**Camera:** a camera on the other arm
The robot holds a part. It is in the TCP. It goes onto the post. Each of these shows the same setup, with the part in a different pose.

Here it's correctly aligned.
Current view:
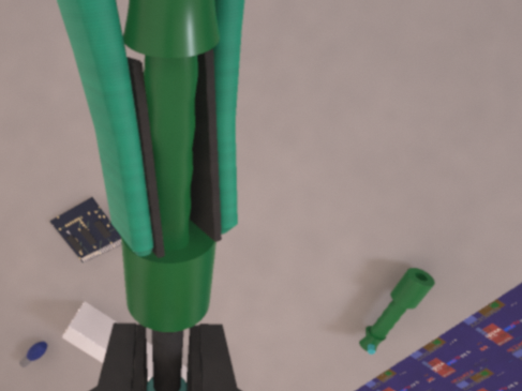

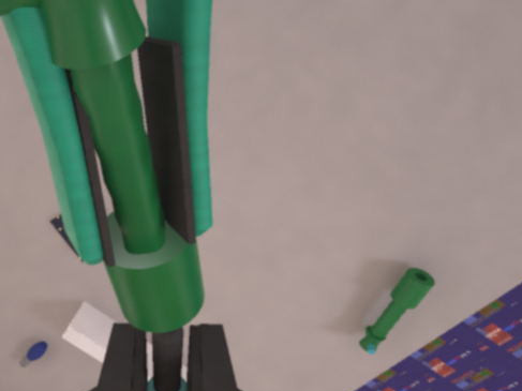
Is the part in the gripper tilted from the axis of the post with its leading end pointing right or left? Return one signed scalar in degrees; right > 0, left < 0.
9
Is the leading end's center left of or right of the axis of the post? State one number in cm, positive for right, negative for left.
-0.12
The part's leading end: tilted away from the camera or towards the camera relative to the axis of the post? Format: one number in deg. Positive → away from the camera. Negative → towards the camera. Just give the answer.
4
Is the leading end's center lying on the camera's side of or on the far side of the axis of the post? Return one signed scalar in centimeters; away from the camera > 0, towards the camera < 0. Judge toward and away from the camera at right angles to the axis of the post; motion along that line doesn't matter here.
-0.12
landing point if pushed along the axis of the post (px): x=162, y=331

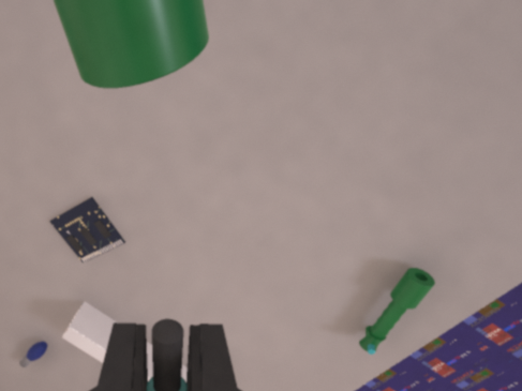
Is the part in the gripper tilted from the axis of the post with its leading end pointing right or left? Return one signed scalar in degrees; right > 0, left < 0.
14
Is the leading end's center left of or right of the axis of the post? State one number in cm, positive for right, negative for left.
-0.36
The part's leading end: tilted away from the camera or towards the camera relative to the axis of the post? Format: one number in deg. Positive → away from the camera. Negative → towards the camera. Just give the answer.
-3
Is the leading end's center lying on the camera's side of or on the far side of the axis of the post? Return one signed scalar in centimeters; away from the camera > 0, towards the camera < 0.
-0.13
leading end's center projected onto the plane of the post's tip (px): x=151, y=332

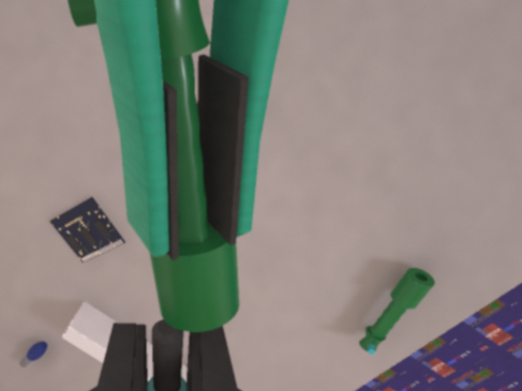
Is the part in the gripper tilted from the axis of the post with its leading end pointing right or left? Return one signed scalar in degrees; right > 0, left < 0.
9
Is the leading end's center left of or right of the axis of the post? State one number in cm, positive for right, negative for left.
0.67
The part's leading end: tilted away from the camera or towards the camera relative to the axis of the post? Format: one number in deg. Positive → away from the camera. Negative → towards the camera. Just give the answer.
-10
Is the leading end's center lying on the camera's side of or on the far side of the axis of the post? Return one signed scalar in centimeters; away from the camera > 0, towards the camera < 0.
0.30
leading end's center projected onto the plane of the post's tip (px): x=198, y=318

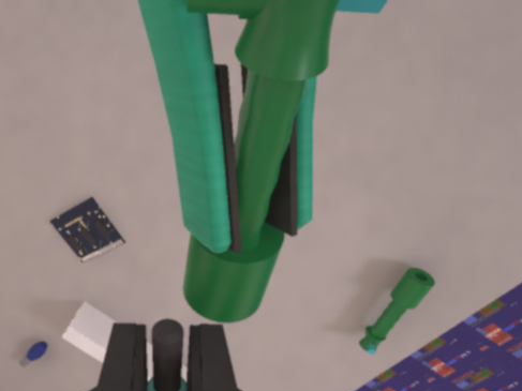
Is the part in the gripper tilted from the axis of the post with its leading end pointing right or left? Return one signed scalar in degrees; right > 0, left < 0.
-4
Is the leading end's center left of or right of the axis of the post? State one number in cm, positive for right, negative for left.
1.12
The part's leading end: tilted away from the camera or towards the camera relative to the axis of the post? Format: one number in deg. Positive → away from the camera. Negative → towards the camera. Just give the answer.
5
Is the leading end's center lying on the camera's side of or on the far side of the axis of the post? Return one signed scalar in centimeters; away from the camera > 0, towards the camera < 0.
0.58
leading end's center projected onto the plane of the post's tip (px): x=219, y=310

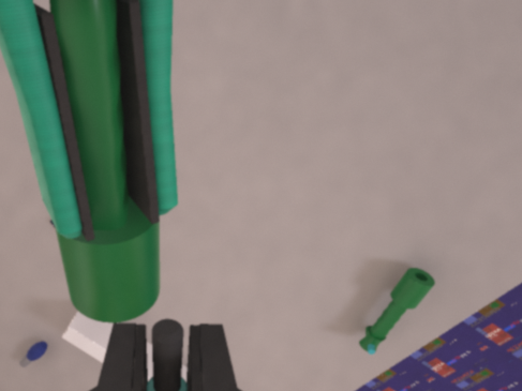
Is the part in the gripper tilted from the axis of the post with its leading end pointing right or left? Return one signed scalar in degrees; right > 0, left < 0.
0
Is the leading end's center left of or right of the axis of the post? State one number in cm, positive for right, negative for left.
-1.04
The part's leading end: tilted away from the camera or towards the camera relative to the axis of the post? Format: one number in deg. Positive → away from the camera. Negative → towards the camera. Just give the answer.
0
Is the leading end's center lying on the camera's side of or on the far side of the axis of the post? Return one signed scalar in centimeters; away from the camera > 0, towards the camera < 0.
-0.33
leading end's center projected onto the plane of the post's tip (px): x=120, y=341

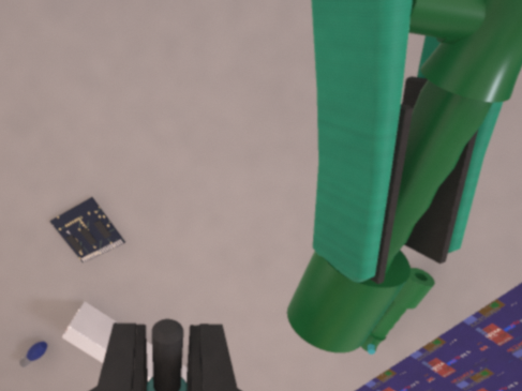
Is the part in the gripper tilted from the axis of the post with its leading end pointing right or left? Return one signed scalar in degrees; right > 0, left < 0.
-7
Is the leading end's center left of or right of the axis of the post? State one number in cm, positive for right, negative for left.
3.29
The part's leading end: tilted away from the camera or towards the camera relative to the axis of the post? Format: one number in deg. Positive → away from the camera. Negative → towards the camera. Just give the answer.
-5
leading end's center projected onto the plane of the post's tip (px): x=322, y=329

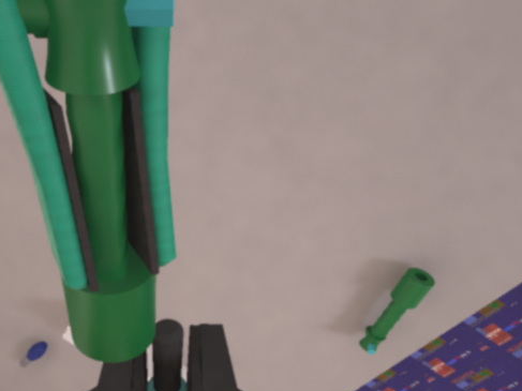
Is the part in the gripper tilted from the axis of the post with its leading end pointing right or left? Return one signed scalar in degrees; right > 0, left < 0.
-1
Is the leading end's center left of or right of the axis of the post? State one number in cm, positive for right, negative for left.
-1.15
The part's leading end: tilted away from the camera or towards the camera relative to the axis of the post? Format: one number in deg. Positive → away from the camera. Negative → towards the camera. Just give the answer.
-2
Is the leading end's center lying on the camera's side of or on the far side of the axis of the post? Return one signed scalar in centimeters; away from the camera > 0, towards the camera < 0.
-0.45
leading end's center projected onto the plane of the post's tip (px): x=115, y=346
